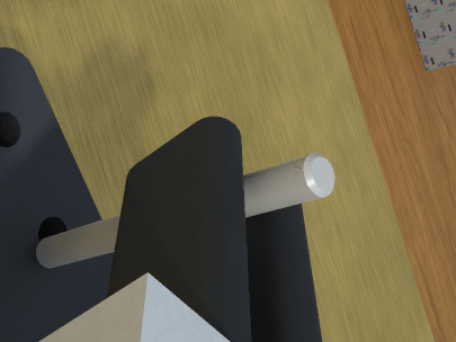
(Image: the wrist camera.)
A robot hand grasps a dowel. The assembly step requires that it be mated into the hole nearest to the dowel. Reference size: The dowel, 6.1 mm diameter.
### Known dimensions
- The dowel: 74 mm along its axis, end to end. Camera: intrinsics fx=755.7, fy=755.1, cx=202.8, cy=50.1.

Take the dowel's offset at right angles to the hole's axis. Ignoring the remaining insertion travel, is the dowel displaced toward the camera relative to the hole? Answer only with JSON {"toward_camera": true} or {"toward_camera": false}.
{"toward_camera": true}

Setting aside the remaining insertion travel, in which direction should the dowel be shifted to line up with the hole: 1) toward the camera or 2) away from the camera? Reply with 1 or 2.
2

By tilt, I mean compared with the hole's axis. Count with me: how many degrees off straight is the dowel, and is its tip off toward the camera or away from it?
6 degrees, away from the camera.

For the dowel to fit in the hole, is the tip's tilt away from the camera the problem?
Yes

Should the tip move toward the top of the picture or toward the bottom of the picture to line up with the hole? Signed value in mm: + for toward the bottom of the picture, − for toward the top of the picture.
-3

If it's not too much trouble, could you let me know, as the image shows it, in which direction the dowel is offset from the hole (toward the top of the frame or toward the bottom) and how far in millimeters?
Toward the bottom of the frame, 3 mm

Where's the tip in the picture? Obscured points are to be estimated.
(47, 253)

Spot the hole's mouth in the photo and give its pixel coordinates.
(53, 234)

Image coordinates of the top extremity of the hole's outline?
(51, 216)

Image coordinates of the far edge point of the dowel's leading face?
(57, 251)

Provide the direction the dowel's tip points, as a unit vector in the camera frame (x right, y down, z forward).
[-0.64, 0.33, 0.69]

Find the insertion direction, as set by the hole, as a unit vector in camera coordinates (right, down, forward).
[-0.73, 0.25, 0.64]

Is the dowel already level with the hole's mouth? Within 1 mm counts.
yes

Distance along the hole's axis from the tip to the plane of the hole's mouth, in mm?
0 mm

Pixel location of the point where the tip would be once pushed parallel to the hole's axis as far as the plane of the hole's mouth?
(46, 253)

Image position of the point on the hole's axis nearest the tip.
(54, 234)
